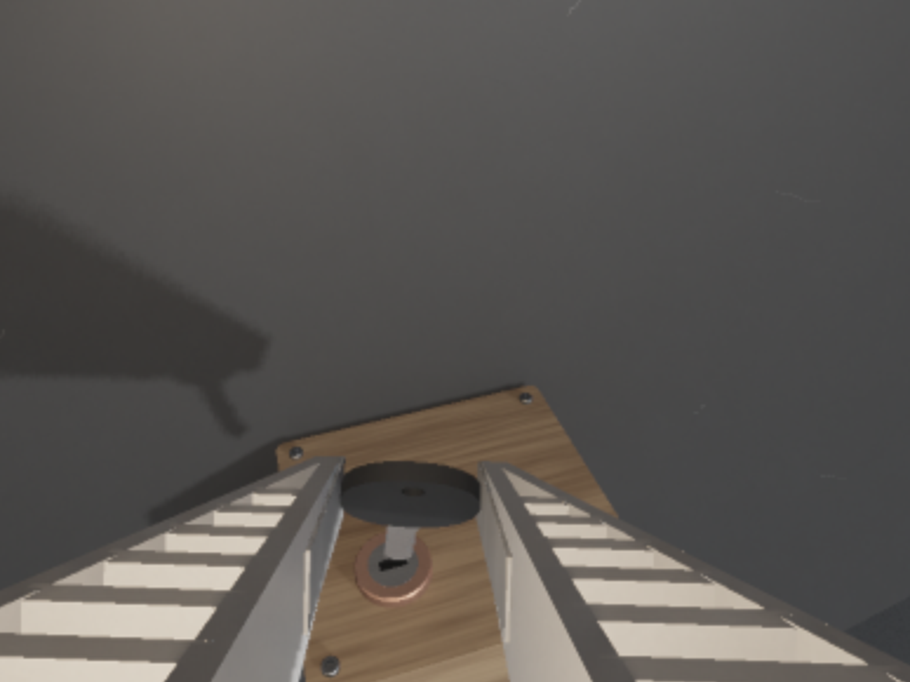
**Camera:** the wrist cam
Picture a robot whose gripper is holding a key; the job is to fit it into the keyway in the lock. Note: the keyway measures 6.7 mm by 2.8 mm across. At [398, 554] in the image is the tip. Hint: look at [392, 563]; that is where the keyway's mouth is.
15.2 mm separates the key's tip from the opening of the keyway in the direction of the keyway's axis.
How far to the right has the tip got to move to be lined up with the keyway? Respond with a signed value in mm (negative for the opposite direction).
-1
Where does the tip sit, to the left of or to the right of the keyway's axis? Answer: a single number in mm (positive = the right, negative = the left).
1
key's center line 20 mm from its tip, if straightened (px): [390, 492]
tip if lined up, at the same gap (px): [387, 521]
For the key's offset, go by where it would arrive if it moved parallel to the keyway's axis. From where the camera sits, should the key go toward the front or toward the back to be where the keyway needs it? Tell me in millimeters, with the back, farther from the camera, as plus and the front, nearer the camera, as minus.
+9 mm
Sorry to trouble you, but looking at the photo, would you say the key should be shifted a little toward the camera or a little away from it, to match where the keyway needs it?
away
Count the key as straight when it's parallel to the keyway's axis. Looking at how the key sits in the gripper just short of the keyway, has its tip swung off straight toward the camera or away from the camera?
Its tip has swung 21° away from the camera.
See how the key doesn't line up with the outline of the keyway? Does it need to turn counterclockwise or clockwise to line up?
counterclockwise
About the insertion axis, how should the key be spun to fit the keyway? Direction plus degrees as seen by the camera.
CCW 17°
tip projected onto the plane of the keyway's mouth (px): [402, 595]
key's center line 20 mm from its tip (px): [404, 526]
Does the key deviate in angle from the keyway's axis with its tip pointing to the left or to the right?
left
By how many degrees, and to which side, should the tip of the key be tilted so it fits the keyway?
5° to the right
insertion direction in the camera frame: [0.07, 0.84, 0.54]
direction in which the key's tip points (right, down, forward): [-0.07, 0.60, 0.80]
